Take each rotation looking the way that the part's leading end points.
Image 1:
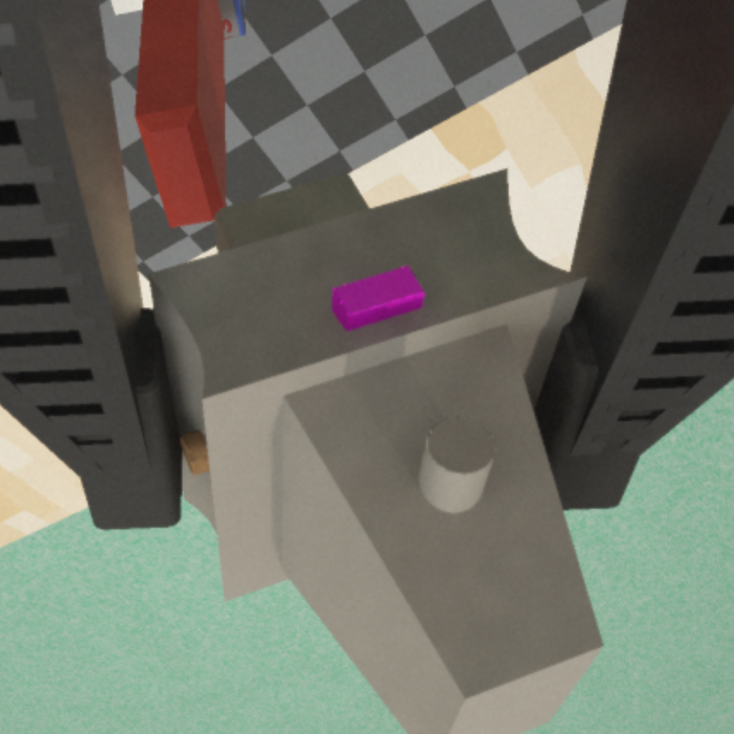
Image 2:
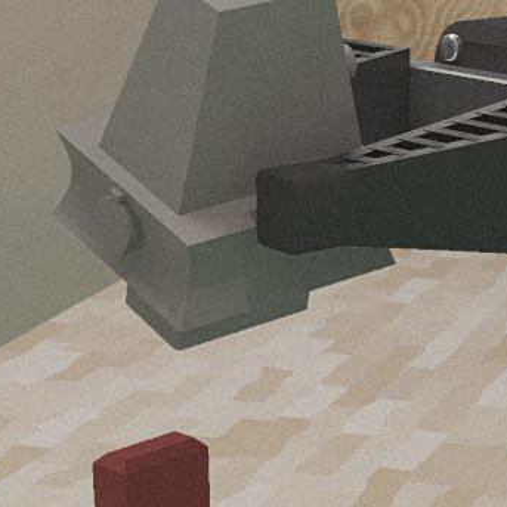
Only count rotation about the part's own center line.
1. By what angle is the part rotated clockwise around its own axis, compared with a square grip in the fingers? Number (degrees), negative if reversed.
1.0
